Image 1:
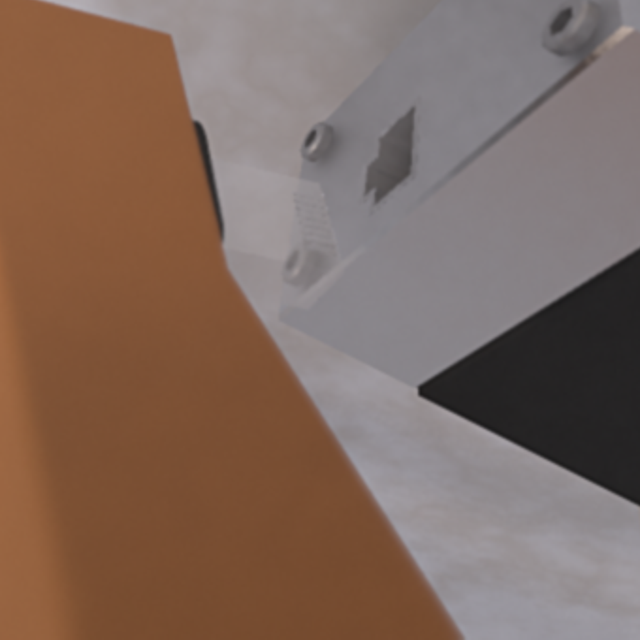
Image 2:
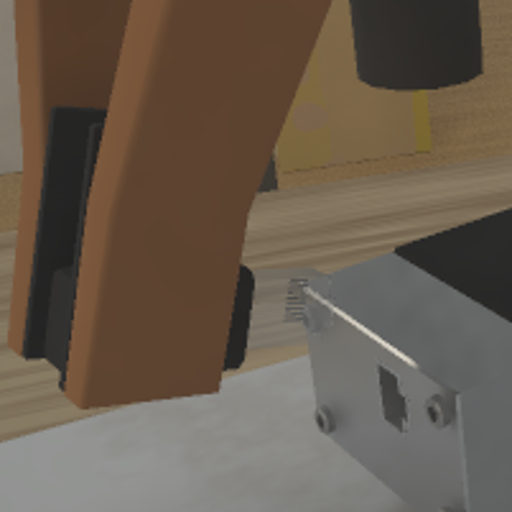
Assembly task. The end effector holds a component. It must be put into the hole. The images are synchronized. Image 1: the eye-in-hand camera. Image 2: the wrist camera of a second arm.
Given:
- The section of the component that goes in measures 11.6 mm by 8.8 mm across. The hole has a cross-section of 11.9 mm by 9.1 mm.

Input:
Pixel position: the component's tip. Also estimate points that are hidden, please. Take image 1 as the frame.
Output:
(315, 245)
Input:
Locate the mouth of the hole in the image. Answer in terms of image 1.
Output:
(394, 155)
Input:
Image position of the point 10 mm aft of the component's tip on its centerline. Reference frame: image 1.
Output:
(229, 226)
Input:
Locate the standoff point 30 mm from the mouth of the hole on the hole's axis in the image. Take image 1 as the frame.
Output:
(174, 42)
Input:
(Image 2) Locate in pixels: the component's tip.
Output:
(318, 304)
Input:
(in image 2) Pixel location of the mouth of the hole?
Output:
(390, 398)
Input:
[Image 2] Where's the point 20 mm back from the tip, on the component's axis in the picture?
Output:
(201, 312)
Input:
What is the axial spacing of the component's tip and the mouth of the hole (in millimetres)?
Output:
10.1
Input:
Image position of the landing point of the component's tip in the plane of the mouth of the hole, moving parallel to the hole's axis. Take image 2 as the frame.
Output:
(371, 285)
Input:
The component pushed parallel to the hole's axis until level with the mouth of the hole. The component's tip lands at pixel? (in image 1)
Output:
(400, 288)
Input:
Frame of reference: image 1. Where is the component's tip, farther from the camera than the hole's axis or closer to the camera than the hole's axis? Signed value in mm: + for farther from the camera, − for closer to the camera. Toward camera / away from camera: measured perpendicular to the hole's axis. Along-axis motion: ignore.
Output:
-18.4
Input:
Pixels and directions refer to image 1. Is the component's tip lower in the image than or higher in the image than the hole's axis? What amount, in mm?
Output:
12.8 mm lower
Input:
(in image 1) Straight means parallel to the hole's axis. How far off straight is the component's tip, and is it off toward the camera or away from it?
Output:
13°, away from the camera
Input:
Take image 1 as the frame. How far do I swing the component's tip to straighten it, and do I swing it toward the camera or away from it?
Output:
13°, toward the camera
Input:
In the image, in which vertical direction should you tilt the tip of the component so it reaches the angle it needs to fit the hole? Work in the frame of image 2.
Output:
Up
